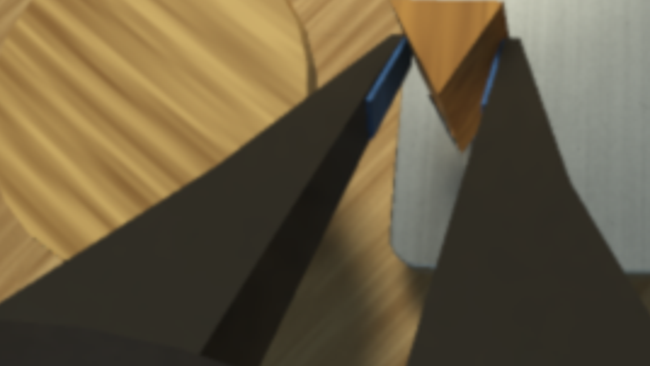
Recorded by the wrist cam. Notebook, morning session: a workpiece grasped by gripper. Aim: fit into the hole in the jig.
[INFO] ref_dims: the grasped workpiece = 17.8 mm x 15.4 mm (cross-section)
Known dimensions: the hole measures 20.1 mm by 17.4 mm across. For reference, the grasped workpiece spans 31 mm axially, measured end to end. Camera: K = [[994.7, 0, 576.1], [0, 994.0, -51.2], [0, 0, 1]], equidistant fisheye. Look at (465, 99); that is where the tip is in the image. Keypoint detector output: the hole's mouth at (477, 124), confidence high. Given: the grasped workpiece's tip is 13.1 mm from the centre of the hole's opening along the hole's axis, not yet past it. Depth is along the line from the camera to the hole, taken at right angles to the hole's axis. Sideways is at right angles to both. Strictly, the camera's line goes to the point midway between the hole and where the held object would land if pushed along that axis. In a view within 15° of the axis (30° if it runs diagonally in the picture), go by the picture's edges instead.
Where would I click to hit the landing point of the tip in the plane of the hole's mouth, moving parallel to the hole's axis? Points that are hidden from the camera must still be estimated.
(473, 120)
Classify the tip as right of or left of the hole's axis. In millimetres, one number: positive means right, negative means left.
-0.5
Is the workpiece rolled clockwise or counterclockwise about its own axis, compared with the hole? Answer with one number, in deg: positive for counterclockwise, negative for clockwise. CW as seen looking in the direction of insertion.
0
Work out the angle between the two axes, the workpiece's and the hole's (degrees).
2
